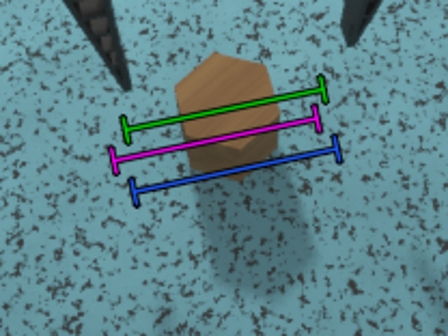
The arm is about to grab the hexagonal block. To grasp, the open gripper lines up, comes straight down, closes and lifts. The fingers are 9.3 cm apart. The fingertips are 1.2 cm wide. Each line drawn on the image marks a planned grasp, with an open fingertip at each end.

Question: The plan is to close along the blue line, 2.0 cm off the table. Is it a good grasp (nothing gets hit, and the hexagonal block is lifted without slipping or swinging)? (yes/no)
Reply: no
